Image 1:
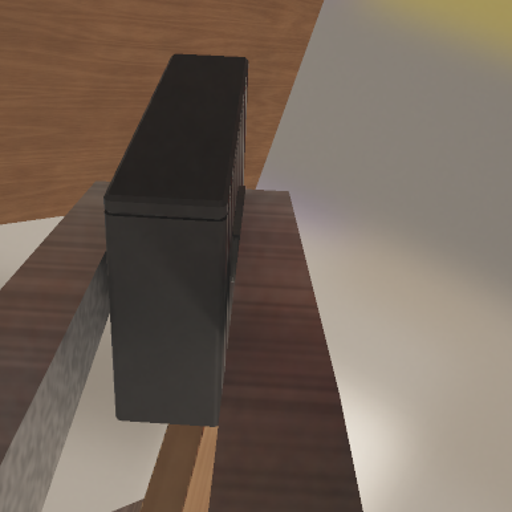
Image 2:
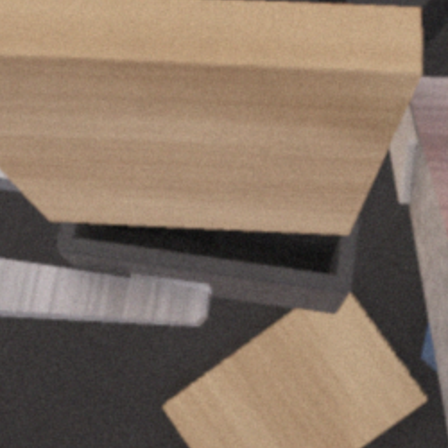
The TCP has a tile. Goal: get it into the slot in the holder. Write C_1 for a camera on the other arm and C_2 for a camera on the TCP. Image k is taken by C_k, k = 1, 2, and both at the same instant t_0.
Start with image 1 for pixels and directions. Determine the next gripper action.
Turn the tile 6° clockwise, as seen from its tail end. Then push it straight in.
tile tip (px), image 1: (188,416)
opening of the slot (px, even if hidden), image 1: (191,299)
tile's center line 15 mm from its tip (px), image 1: (188,476)
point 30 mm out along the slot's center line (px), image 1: (191,437)
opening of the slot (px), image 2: (207,235)
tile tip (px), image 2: (199,208)
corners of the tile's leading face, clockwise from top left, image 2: (54,181), (348,195), (348,235), (49,221)
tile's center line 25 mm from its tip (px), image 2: (189,167)
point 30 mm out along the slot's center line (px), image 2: (198,198)
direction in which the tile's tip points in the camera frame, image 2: [0.01, 0.35, 0.94]
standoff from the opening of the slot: 25 mm
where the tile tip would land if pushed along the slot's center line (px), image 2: (207,237)
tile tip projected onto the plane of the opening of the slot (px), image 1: (189,299)
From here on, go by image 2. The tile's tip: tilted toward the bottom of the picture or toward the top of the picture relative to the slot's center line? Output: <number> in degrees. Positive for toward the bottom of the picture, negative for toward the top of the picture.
0
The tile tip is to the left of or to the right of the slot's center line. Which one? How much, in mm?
0 mm
